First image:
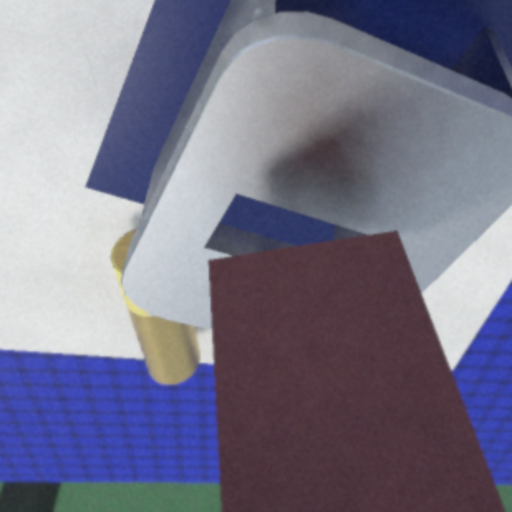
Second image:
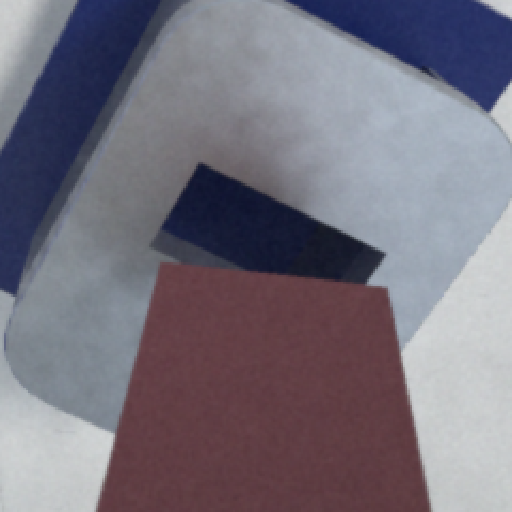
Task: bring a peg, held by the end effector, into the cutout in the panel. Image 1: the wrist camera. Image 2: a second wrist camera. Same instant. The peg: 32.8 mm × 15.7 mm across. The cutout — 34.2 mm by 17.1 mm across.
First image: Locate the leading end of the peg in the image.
(306, 273)
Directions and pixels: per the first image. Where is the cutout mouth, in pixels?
(300, 245)
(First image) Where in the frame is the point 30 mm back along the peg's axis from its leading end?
(342, 445)
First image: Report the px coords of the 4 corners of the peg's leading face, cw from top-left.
(208, 259), (397, 230), (391, 286), (218, 315)
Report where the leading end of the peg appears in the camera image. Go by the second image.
(268, 318)
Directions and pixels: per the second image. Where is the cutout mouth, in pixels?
(267, 250)
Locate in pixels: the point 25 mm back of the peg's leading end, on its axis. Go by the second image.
(263, 456)
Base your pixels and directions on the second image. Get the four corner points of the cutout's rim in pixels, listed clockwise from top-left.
(199, 161), (387, 253), (331, 333), (148, 246)
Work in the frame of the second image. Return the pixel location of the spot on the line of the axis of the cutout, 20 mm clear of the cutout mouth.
(288, 331)
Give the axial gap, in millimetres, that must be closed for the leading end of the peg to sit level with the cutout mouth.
10.4 mm
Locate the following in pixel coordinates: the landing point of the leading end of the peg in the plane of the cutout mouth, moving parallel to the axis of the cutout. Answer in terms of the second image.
(259, 278)
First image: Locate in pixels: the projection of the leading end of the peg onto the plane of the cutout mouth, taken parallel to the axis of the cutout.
(305, 228)
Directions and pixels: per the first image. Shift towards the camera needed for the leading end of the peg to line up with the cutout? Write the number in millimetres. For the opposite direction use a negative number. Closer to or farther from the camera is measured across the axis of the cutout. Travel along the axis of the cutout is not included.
-5.1
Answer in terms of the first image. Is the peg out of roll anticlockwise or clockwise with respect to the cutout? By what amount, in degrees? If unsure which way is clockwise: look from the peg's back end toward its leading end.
anticlockwise, 27.2°
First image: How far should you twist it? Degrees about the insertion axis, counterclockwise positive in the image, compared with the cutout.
-27.2
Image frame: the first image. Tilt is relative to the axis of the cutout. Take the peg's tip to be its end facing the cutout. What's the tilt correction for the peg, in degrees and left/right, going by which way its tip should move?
9.1° right
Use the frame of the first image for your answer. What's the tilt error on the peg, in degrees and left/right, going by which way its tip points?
9.1° left
